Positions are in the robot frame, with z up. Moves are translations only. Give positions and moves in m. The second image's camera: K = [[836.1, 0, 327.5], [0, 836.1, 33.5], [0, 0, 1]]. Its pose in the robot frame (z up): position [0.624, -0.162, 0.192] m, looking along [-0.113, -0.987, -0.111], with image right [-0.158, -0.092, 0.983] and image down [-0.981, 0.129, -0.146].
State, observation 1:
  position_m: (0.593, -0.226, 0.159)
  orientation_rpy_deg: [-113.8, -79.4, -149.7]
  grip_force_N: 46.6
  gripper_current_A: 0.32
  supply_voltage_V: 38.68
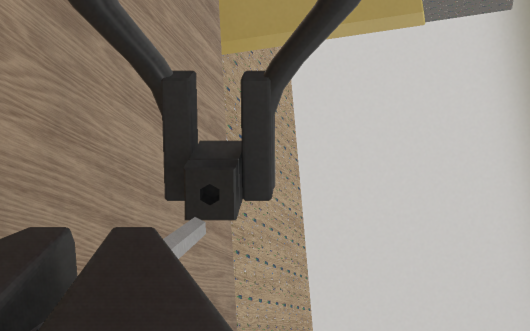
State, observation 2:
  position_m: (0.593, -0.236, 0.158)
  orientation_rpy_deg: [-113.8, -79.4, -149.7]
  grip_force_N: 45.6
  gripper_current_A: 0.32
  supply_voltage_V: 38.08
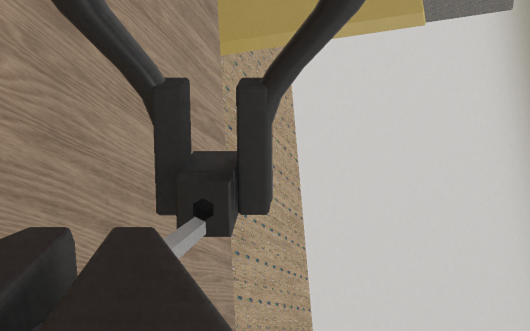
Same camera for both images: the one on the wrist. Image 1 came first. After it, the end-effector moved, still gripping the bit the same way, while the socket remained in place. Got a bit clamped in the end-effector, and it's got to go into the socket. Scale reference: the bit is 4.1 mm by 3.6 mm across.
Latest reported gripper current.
0.32 A
